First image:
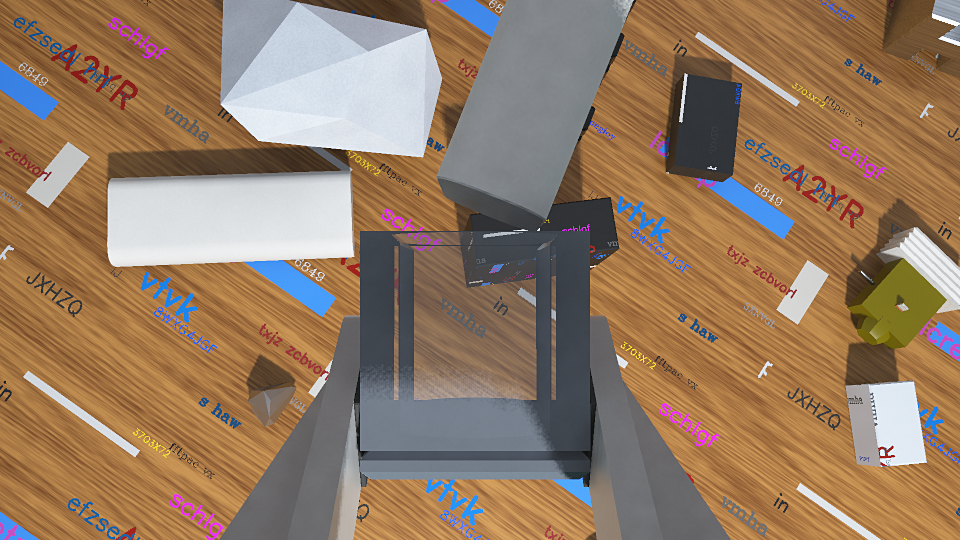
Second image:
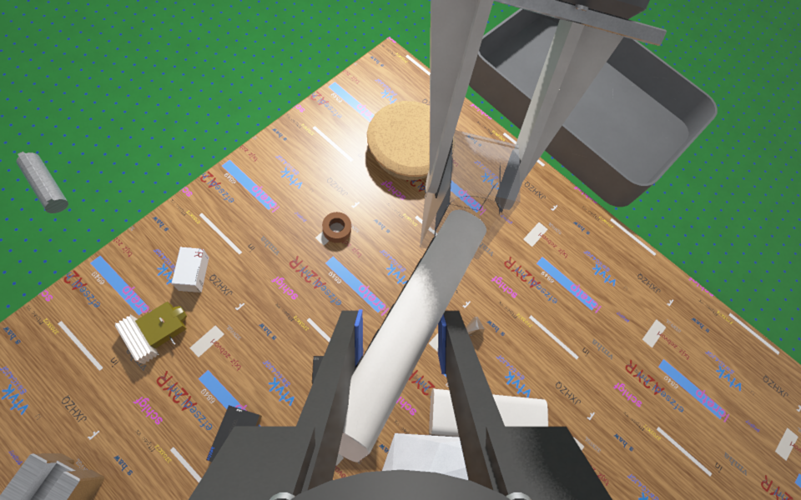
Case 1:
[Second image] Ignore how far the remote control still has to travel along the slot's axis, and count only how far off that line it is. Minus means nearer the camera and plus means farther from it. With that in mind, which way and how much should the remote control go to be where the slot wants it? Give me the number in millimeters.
-1 mm
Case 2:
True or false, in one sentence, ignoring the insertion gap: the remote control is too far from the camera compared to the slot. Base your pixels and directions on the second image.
True, it is too far from the camera.
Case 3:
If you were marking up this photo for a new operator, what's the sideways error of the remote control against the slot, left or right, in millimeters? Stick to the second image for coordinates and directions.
Left, 3 mm
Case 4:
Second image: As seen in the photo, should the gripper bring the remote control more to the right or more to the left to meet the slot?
It should bring it more to the right.
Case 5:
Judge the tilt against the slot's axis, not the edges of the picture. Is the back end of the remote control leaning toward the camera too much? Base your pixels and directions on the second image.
Yes
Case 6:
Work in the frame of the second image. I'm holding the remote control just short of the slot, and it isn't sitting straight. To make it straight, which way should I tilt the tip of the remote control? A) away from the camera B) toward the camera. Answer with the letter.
B
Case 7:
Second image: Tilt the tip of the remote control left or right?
Left
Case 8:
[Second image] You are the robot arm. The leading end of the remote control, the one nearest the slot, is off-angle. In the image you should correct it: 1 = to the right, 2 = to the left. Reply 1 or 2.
2
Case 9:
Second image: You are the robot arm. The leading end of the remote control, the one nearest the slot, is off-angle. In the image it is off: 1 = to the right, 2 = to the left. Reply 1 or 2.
1
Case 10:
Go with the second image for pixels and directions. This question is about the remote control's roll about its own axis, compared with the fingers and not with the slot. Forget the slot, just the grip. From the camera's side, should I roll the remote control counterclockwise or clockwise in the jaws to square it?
counterclockwise
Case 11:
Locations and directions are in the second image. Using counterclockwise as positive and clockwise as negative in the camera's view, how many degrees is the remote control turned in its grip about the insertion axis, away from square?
-14.3°
